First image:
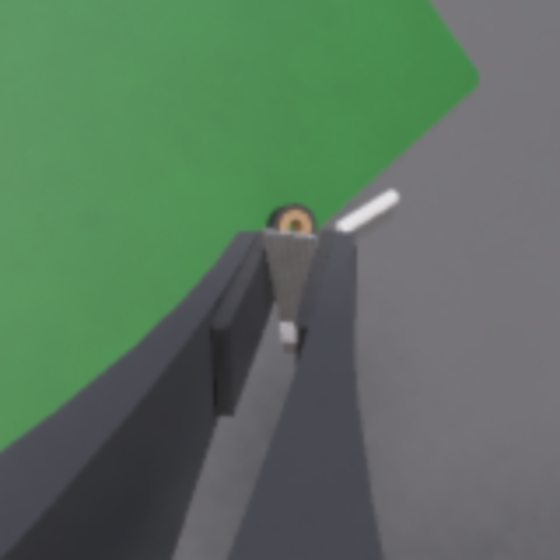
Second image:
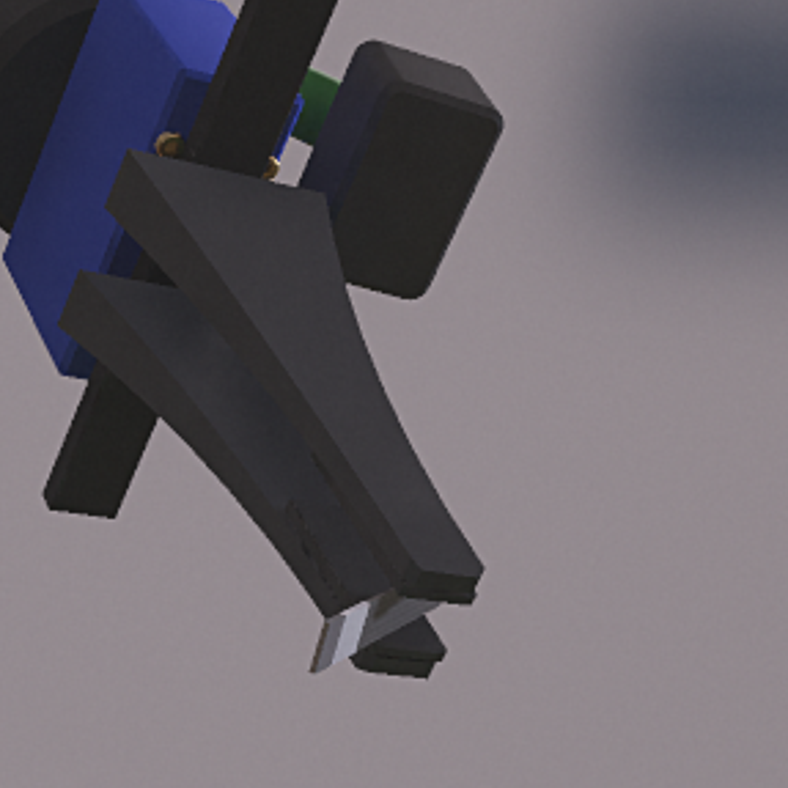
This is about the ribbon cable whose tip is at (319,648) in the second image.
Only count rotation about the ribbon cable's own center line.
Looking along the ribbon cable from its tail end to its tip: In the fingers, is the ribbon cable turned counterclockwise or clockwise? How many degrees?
Clockwise, 9°
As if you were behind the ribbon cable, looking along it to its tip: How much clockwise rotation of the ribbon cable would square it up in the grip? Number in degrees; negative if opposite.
-9
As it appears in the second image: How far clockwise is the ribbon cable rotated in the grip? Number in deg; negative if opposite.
-9
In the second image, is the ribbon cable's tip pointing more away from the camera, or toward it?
Toward
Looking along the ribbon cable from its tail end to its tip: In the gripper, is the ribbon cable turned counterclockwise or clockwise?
Clockwise
